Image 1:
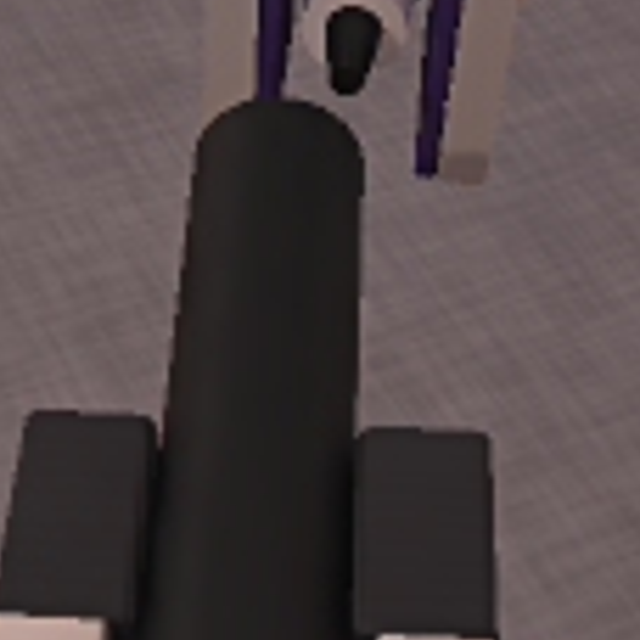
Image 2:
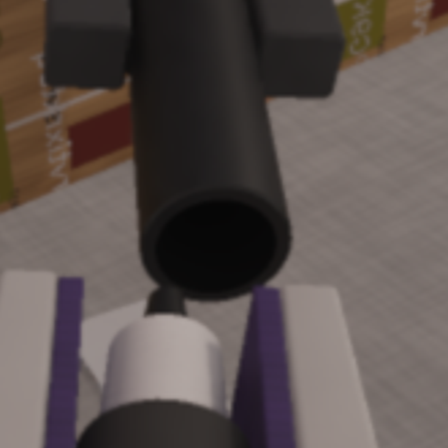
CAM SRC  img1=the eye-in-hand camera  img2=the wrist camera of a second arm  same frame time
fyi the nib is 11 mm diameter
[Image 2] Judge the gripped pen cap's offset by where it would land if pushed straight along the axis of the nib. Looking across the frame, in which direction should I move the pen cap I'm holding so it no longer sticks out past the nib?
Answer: To the left.
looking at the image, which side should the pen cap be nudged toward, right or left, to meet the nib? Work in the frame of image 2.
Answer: left
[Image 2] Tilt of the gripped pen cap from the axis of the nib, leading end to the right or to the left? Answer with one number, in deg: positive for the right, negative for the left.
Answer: 3.9
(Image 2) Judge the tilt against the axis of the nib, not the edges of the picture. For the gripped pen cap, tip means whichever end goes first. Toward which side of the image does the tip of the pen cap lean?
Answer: Right
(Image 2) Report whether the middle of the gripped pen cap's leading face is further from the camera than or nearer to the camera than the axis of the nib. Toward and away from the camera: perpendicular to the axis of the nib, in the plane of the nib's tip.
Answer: further
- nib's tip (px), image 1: [346, 81]
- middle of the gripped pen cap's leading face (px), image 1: [279, 162]
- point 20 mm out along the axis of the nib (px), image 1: [324, 231]
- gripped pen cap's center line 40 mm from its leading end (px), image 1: [252, 524]
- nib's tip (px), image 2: [165, 299]
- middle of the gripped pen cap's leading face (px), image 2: [215, 247]
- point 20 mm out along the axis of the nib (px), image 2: [168, 170]
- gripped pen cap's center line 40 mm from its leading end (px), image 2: [188, 37]
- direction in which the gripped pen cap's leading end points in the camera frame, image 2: [-0.04, 0.72, -0.69]
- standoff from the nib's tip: 10 mm
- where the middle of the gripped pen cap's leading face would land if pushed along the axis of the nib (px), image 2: [216, 316]
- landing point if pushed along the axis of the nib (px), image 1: [292, 90]
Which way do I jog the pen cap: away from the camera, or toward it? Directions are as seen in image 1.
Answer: toward
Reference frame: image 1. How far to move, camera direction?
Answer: 2 mm toward the camera.
